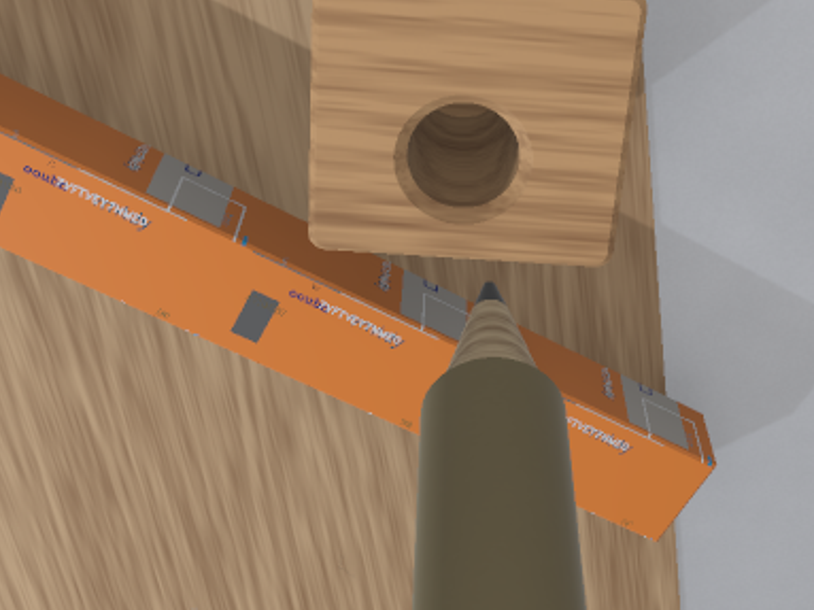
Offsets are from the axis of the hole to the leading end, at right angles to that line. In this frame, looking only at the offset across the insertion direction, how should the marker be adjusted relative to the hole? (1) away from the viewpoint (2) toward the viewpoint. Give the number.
2
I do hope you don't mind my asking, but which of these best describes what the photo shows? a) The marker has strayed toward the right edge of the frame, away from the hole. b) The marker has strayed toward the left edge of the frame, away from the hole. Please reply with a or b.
a
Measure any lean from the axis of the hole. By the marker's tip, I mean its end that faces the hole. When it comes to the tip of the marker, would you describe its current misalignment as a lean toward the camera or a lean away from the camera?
Toward
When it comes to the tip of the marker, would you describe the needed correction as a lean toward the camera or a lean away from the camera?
Away
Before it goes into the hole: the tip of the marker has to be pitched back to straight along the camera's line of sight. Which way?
Away from the lens
